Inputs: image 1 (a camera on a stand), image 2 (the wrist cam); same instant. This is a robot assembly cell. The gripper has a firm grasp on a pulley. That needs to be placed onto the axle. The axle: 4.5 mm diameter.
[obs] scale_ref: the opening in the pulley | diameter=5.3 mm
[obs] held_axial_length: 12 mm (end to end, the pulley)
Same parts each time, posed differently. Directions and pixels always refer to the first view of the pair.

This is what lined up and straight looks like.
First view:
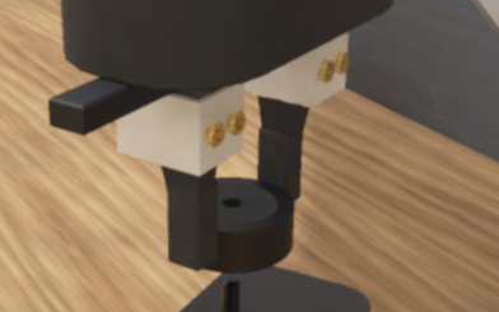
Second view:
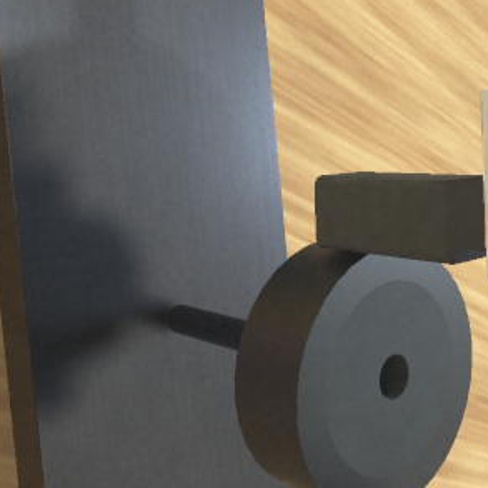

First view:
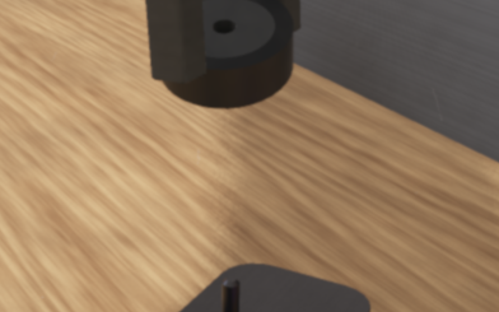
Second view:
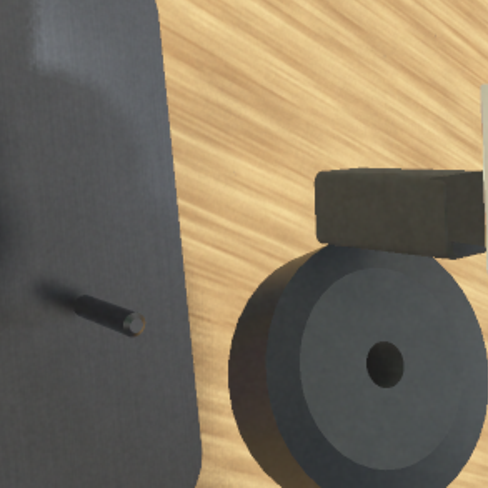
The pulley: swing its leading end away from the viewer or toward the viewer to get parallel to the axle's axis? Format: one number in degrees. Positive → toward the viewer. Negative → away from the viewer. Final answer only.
20

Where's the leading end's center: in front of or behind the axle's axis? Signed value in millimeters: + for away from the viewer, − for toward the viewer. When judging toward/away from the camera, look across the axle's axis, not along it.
-3.6

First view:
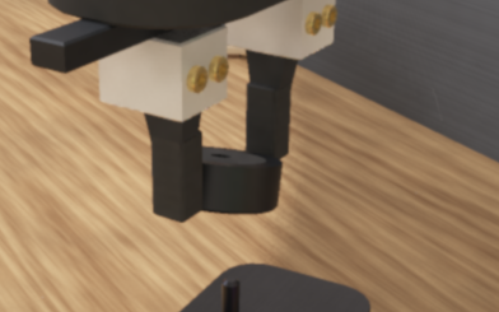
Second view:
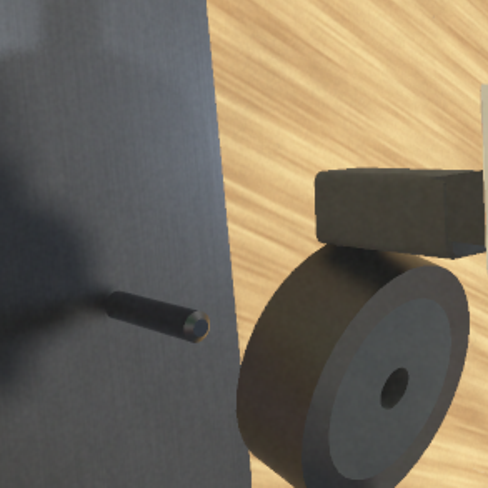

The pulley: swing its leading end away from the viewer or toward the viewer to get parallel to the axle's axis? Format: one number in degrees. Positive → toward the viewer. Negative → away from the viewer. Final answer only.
-15

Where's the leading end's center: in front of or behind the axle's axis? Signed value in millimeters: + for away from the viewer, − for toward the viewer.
2.6

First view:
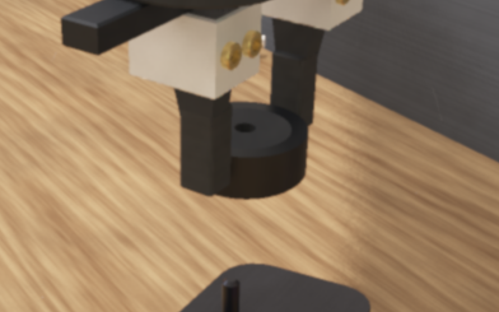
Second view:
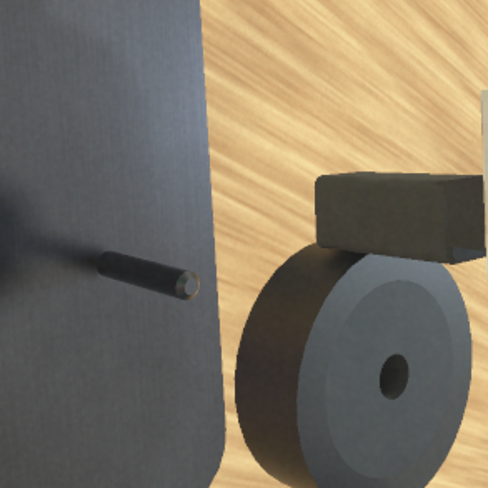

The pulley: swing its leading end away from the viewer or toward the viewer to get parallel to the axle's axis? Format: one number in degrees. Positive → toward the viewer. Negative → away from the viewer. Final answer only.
4

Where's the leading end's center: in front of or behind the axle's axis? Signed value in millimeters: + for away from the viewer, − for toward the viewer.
3.4

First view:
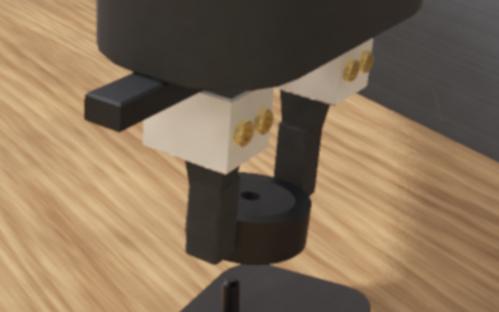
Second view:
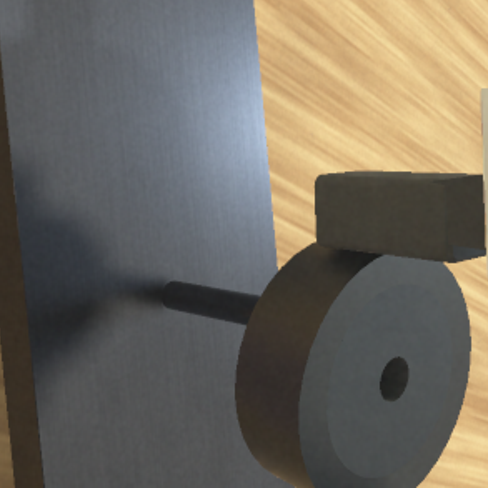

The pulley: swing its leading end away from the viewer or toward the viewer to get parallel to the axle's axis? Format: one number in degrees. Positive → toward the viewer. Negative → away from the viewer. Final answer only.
-2

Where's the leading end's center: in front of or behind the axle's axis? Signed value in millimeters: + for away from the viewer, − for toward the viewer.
1.5

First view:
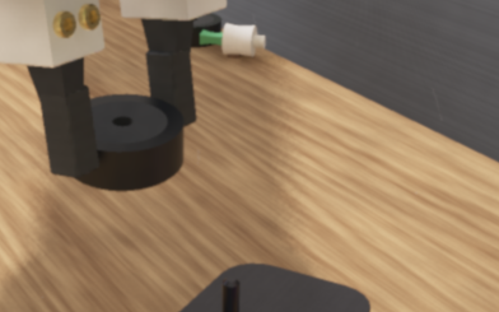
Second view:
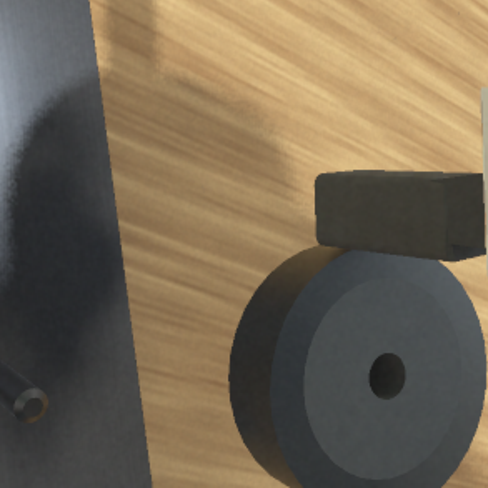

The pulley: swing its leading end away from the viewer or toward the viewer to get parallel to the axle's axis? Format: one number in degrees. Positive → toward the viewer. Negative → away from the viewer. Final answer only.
7

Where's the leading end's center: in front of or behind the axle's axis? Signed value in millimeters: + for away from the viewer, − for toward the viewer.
14.4
